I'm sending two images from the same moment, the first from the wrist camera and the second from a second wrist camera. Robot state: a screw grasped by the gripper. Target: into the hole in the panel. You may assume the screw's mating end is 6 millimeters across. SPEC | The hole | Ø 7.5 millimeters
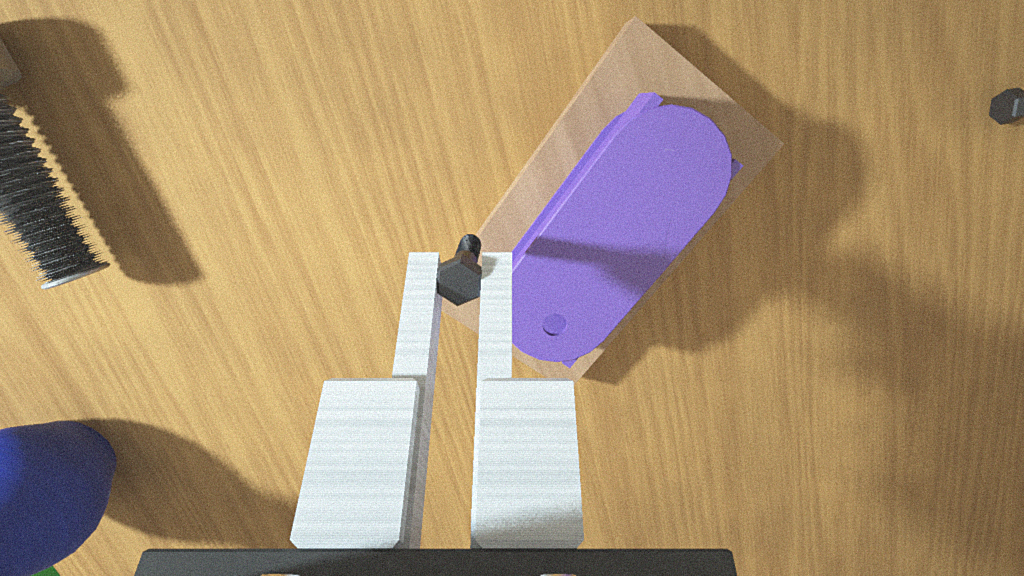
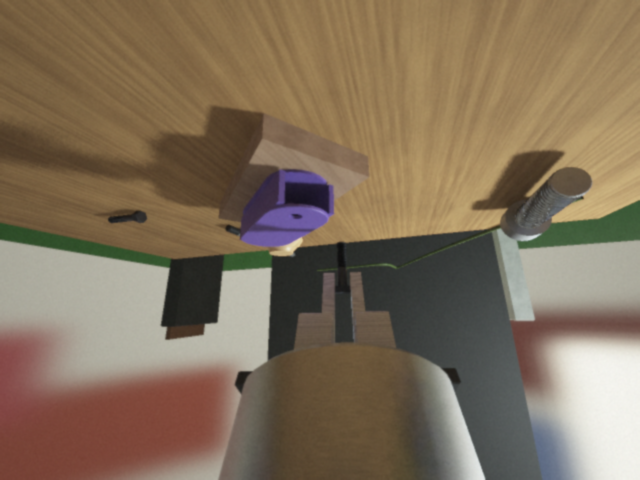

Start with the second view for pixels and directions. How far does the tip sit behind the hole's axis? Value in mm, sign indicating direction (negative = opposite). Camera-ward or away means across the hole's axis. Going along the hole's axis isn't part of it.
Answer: 25.4

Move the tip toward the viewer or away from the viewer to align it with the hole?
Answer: Toward
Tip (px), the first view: (470, 244)
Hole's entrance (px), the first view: (554, 325)
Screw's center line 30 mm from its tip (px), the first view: (459, 280)
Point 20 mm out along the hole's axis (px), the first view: (560, 356)
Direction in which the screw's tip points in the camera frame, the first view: [0.00, -0.35, 0.94]
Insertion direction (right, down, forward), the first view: [0.00, -0.35, 0.94]
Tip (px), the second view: (341, 242)
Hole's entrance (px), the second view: (295, 216)
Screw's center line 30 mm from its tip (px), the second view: (342, 290)
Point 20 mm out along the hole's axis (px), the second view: (295, 252)
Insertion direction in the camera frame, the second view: [-0.02, -0.96, 0.26]
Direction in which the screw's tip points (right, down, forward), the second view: [-0.02, -0.96, 0.26]
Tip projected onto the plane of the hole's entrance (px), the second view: (340, 230)
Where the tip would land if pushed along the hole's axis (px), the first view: (472, 236)

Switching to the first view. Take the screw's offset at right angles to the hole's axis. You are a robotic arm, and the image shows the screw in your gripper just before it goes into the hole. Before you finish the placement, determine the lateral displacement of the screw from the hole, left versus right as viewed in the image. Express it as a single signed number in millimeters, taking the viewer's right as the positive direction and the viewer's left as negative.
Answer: -23.8 mm

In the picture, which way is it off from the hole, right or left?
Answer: left
